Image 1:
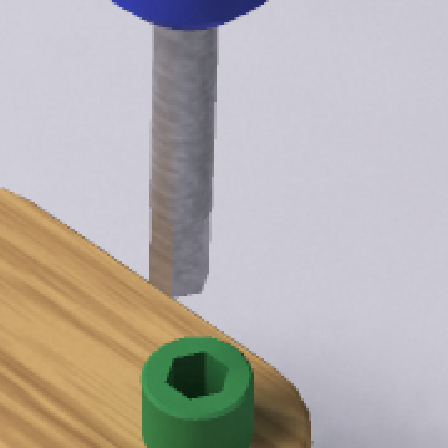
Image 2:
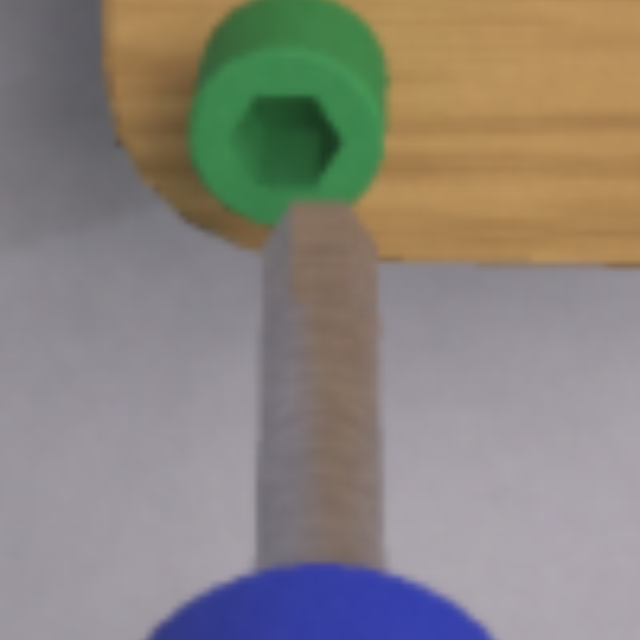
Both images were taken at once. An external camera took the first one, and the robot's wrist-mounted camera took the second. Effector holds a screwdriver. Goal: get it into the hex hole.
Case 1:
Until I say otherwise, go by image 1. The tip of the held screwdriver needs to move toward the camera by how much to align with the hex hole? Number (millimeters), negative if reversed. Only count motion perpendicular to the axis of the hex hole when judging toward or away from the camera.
2

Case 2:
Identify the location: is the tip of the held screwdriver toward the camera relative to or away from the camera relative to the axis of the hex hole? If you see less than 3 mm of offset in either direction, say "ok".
ok

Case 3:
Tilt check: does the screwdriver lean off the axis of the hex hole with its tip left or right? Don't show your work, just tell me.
Left

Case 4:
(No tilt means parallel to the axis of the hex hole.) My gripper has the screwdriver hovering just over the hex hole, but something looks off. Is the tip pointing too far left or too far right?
Too far left.

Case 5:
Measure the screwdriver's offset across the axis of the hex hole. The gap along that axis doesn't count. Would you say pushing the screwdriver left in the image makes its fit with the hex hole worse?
Yes

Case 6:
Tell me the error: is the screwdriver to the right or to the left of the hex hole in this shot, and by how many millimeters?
To the left, 2 millimeters

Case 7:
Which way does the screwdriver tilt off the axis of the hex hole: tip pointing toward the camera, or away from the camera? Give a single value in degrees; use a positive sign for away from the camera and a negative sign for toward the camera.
-6
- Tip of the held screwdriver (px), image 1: (178, 281)
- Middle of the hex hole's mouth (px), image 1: (197, 375)
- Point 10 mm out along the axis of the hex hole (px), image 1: (197, 308)
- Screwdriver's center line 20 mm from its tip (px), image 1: (183, 126)
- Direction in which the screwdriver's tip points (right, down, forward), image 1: [-0.04, 0.78, 0.63]
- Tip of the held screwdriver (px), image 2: (320, 242)
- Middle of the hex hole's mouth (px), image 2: (285, 141)
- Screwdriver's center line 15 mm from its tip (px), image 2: (320, 405)
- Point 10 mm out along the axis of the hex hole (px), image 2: (275, 221)
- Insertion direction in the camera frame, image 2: [0.05, -0.27, 0.96]
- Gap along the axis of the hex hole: 12 mm
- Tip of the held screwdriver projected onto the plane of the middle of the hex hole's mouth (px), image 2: (330, 143)
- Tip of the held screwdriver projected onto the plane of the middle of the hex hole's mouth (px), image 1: (179, 362)
